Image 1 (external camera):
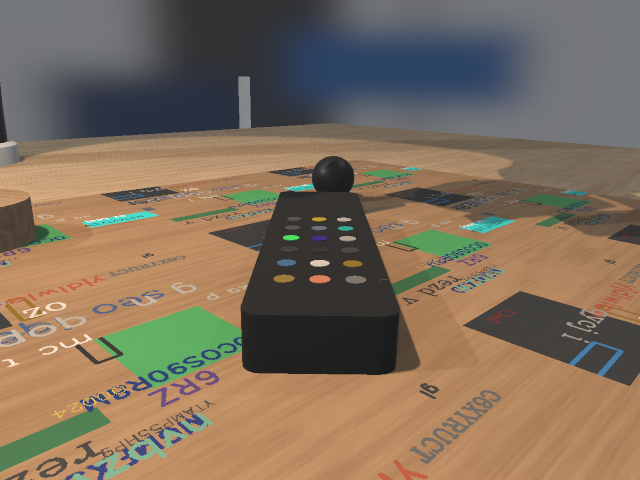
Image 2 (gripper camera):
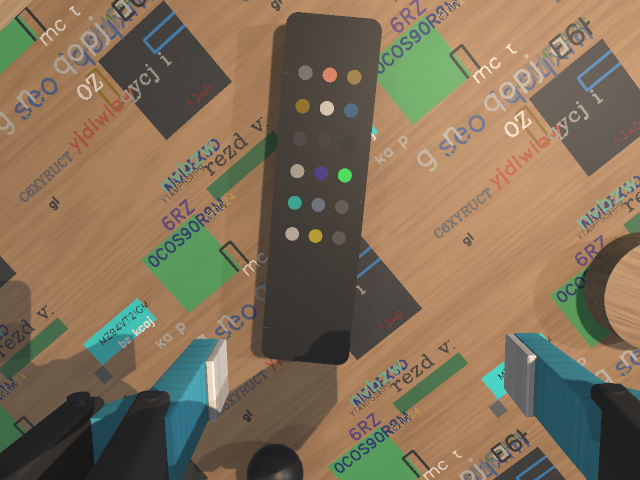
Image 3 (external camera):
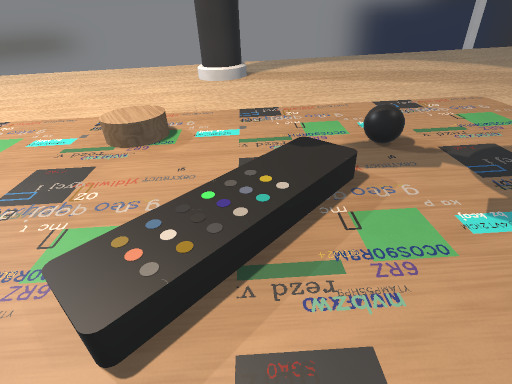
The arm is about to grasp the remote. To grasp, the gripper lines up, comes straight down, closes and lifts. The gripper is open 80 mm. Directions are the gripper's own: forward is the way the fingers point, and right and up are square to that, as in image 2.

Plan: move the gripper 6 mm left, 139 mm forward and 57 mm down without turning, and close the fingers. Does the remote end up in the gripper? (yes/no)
no

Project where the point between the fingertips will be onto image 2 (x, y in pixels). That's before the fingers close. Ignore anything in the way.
[338, 368]

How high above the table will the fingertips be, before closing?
6 mm
